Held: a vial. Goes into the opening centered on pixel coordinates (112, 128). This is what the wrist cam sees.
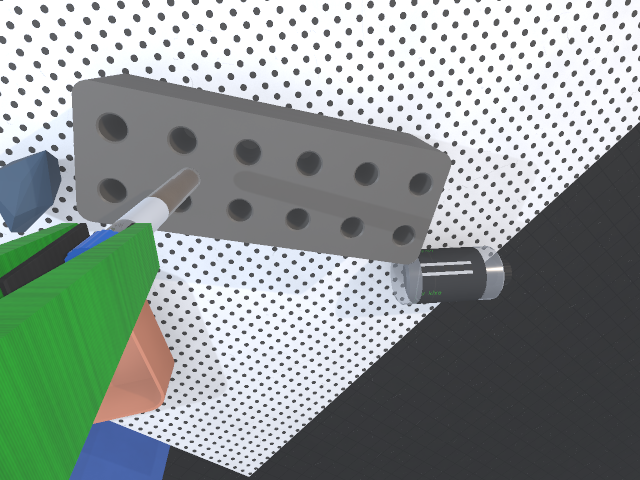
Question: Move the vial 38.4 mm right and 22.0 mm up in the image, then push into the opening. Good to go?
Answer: No. That move goes the wrong way. Swing the vial's back end 7 degrees right, pivoting on its tip. Shift the vial 38.4 mm left and 22.0 mm up in the image. Then guide it straight in.

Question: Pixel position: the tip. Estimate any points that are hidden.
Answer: (189, 177)

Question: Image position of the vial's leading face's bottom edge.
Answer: (191, 187)

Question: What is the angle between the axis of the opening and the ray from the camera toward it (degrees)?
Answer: 22 degrees

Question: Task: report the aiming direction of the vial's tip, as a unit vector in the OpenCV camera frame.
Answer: [0.00, -0.42, 0.91]

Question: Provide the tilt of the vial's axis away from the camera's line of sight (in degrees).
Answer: 24 degrees

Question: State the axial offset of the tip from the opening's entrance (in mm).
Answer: 18.5 mm

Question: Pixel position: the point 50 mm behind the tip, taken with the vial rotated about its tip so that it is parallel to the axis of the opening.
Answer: (167, 215)

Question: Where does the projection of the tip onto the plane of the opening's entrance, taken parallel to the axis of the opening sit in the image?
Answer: (195, 168)

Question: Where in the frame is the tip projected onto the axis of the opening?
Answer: (98, 135)
